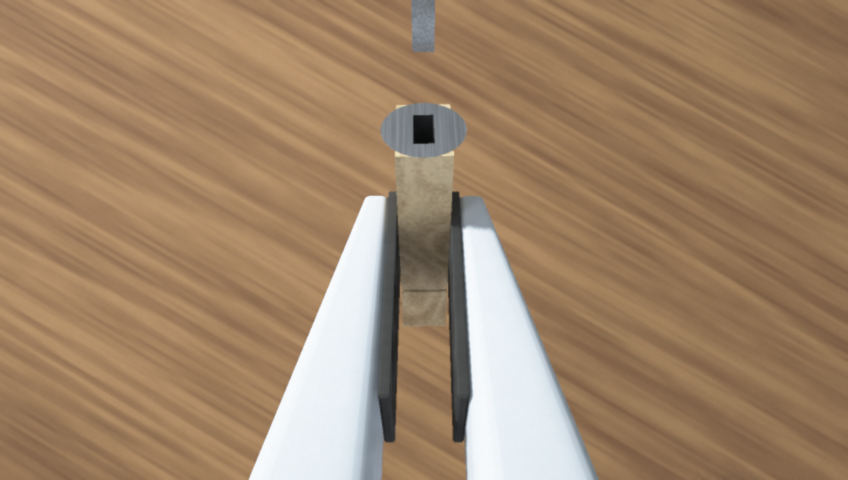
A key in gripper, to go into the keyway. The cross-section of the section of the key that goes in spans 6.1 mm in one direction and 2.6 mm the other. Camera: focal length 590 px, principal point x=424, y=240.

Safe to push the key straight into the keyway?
No. Shift the key 1.4 mm farther from the camera. Then guide it straight in.
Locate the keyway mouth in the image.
x=423, y=129
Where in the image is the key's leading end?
x=423, y=48
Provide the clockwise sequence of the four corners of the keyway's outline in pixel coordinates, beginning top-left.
x=413, y=115, x=433, y=114, x=434, y=143, x=413, y=144
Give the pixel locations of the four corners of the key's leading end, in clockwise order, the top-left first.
x=412, y=44, x=434, y=44, x=434, y=52, x=412, y=52
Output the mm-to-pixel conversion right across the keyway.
7.1
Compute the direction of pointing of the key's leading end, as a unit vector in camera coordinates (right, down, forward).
[0.00, 0.66, 0.75]
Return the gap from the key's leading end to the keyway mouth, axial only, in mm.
13.4 mm
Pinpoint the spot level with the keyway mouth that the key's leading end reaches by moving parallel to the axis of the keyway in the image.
x=423, y=135
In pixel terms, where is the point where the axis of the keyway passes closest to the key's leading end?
x=423, y=42
